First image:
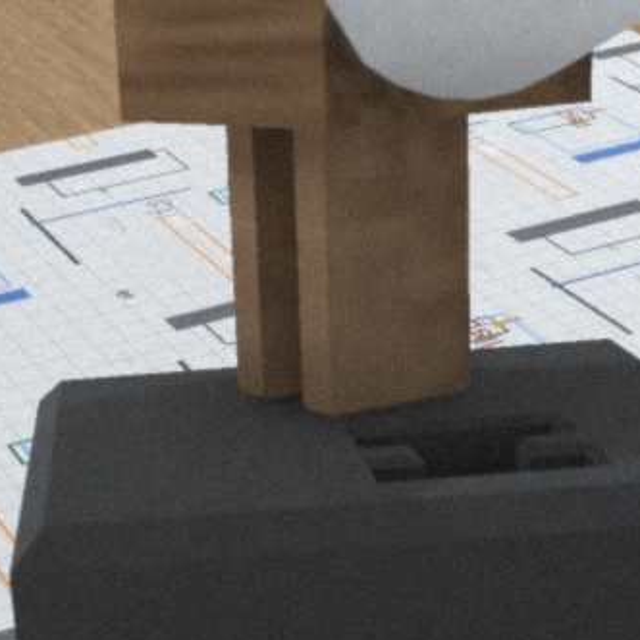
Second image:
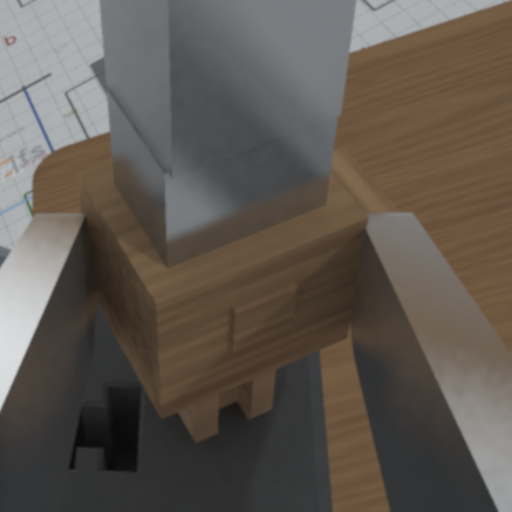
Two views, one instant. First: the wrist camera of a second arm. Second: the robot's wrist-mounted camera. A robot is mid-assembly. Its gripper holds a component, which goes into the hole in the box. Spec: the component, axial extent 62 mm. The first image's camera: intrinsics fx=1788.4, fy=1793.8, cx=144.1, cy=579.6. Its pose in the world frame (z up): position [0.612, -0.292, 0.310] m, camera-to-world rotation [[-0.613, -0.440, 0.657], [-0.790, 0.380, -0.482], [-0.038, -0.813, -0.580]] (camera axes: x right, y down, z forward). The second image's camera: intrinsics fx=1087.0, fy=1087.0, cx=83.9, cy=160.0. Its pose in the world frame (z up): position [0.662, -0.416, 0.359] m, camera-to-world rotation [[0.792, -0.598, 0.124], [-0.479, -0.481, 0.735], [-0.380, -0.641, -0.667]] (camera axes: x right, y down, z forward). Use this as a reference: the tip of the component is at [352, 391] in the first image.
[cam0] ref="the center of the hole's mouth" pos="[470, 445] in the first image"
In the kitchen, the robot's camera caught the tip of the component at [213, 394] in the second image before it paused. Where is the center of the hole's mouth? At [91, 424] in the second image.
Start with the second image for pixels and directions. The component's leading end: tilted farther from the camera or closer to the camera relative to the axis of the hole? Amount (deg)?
farther, 1°

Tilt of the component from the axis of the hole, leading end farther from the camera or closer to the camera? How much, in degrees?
farther, 1°

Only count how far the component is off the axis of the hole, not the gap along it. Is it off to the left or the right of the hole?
right

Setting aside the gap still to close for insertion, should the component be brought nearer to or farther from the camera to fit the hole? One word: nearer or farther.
nearer

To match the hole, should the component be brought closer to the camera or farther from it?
Closer

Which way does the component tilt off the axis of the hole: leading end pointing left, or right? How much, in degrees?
0°

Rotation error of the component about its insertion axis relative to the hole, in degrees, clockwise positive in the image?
-28

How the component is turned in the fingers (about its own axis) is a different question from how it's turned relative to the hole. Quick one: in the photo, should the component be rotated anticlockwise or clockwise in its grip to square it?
It should be rotated clockwise in its grip.

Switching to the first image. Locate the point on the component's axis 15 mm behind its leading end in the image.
[344, 99]

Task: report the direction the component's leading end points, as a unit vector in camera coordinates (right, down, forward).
[0.06, 0.95, 0.30]

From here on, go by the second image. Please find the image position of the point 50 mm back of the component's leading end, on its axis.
[222, 24]

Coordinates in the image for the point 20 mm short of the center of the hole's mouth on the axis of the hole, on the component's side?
[74, 310]

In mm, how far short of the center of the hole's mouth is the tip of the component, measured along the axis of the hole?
0.2 mm

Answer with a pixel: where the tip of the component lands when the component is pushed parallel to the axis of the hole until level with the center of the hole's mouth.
[213, 395]

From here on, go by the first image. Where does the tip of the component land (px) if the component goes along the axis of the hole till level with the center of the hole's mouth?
[352, 395]
